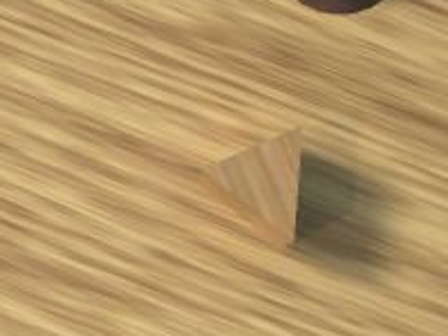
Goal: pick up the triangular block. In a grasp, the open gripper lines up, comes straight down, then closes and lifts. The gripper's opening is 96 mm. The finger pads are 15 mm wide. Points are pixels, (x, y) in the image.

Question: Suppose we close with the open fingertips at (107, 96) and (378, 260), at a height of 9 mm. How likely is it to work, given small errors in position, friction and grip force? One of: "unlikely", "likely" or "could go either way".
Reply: could go either way
